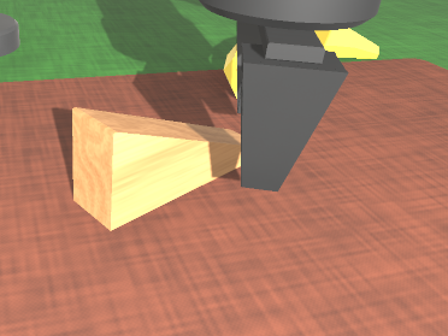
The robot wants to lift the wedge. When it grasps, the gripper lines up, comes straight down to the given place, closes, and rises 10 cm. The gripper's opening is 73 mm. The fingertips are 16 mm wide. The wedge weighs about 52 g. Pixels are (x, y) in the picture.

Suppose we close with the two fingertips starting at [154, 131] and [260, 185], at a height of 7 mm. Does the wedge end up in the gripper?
Yes
